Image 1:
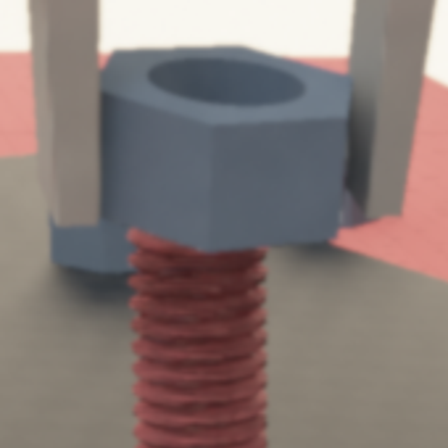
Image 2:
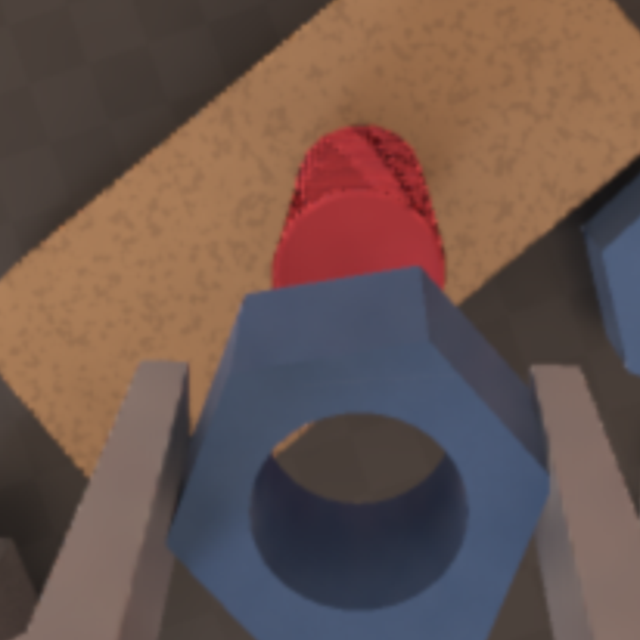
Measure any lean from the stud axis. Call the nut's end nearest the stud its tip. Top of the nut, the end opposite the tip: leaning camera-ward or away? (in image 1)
Camera-ward
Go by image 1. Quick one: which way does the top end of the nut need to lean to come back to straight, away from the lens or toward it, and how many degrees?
Away from the lens, 9°
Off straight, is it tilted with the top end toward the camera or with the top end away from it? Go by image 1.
Top toward
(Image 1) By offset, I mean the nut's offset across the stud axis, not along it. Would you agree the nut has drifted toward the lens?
Yes
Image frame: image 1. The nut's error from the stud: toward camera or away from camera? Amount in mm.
Toward camera, 13.0 mm.
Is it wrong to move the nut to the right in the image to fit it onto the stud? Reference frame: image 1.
Yes
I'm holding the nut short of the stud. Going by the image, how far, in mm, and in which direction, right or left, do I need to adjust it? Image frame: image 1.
3.2 mm, left
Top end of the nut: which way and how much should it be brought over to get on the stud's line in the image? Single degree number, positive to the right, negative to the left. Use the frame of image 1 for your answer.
-3°
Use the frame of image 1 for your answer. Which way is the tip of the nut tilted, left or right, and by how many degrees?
Left, 3 degrees
